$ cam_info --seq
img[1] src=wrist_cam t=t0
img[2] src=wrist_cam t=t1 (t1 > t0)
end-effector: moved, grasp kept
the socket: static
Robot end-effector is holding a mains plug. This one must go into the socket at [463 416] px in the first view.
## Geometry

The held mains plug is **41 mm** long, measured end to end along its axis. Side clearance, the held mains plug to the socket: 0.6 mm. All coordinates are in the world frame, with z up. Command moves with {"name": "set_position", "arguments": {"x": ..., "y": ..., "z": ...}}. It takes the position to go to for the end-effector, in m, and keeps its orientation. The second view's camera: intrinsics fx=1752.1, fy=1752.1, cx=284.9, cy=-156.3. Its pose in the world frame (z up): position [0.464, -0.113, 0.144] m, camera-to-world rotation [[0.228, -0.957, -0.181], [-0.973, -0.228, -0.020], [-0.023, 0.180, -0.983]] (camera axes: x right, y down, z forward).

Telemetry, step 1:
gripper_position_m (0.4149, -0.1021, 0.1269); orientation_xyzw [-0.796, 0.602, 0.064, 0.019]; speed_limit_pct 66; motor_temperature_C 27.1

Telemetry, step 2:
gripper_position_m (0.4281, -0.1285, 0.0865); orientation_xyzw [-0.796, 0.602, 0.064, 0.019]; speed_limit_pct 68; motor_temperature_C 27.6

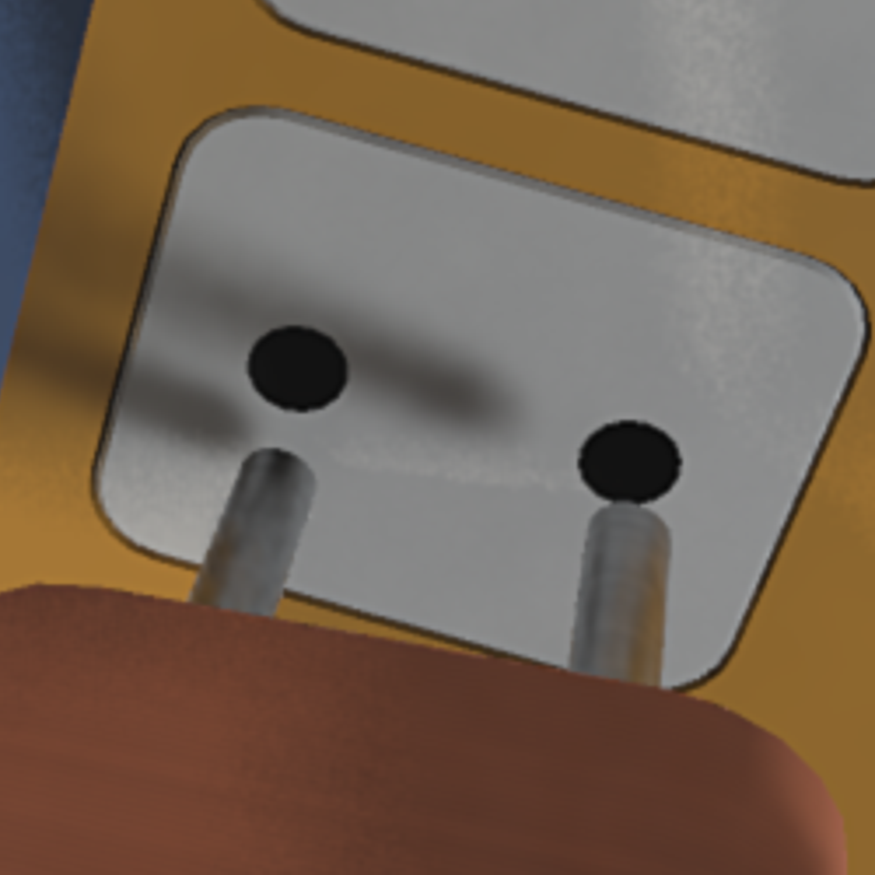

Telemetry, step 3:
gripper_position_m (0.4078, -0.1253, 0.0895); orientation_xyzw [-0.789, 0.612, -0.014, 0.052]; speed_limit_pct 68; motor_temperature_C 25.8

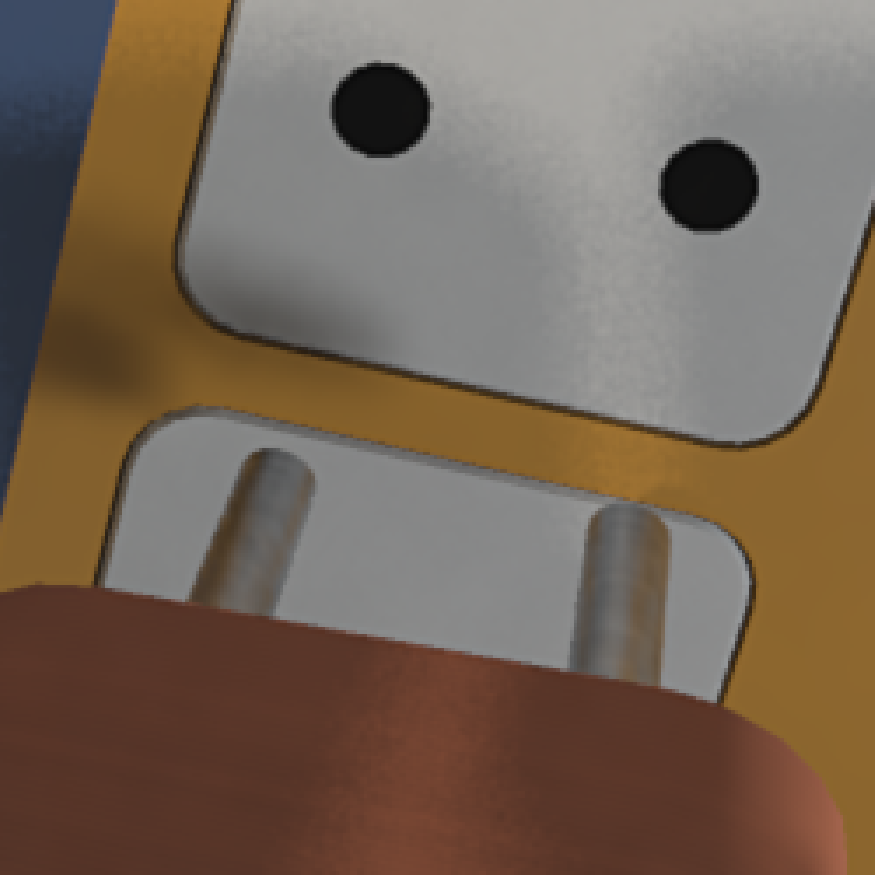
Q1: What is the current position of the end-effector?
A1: (0.4078, -0.1253, 0.0895)
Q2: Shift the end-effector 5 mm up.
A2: {"name": "set_position", "arguments": {"x": 0.4078, "y": -0.1253, "z": 0.0945}}
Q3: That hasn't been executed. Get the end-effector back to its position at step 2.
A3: {"name": "set_position", "arguments": {"x": 0.4281, "y": -0.1285, "z": 0.0865}}
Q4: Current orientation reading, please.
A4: [-0.789, 0.612, -0.014, 0.052]
